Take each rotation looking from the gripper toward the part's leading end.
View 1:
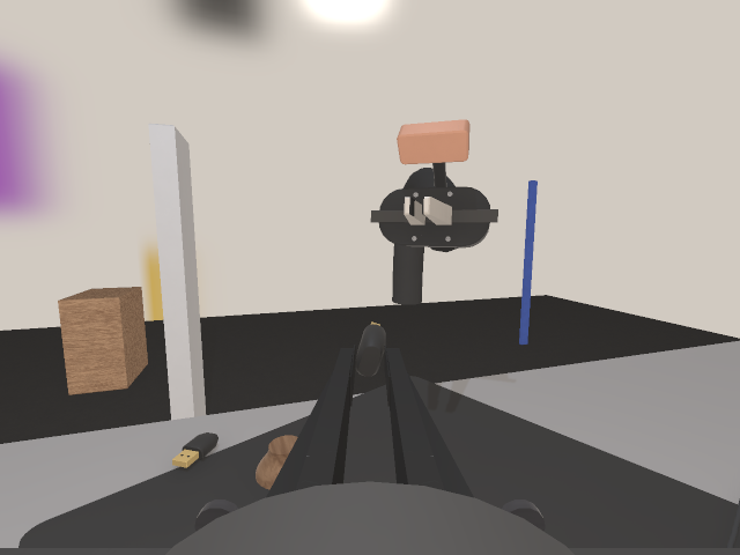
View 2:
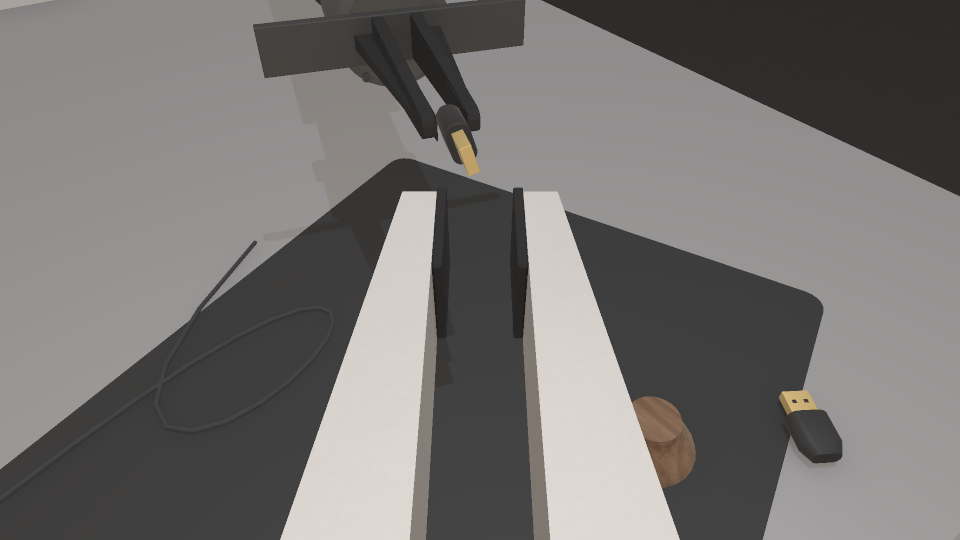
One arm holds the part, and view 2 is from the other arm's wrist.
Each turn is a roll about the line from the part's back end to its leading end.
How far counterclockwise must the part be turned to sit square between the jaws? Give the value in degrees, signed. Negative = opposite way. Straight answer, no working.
+17
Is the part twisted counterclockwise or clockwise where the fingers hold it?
Clockwise
